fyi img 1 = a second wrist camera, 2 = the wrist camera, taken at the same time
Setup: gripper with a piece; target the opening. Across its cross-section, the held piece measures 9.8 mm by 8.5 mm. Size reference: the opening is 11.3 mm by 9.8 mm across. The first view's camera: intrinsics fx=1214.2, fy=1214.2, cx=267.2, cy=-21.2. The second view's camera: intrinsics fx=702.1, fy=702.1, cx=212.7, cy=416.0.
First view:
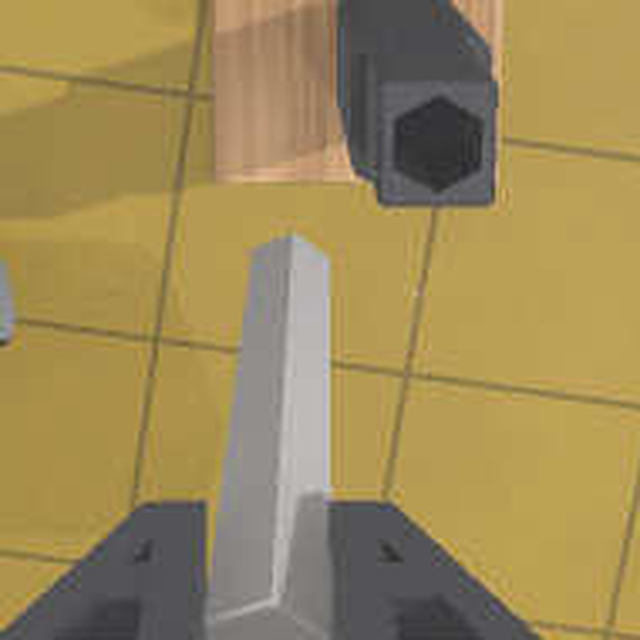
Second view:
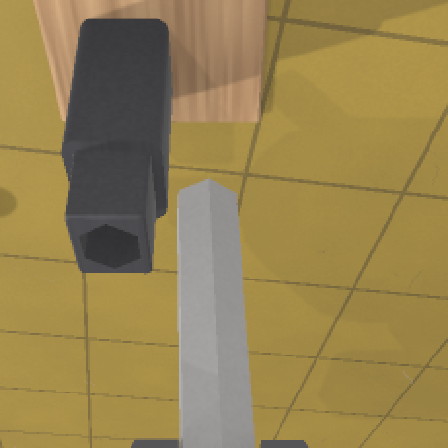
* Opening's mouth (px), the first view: (437, 144)
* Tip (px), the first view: (288, 271)
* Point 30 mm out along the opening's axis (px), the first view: (486, 245)
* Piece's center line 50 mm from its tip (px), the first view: (267, 608)
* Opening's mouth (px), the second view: (110, 247)
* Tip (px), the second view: (206, 203)
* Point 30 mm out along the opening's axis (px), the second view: (95, 404)
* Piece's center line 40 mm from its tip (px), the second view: (216, 434)
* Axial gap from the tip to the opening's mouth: 3 mm
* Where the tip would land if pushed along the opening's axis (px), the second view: (206, 188)
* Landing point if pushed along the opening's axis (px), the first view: (288, 261)
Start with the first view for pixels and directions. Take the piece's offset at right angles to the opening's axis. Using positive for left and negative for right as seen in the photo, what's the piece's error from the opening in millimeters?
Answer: +19 mm
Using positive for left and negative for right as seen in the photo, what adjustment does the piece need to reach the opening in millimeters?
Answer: -19 mm
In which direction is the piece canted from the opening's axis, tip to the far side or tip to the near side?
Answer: Near side
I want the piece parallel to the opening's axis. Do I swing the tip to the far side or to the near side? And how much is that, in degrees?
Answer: Far side, 4°
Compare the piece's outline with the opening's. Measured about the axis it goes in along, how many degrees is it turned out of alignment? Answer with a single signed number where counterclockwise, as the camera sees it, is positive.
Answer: -6 degrees
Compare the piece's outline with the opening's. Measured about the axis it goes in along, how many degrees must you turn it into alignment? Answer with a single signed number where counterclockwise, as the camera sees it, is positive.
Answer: +6 degrees
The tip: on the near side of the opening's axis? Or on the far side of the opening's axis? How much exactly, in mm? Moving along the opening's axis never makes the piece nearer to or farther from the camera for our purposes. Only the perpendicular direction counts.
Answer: Far side, 10 mm
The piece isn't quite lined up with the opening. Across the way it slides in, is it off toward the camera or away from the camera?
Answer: away
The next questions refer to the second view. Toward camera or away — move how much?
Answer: 15 mm away from the camera.
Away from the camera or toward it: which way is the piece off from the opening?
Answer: toward
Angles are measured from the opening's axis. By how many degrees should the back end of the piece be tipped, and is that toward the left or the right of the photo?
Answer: 2°, toward the left.
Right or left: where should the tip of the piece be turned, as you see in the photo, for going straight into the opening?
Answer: right
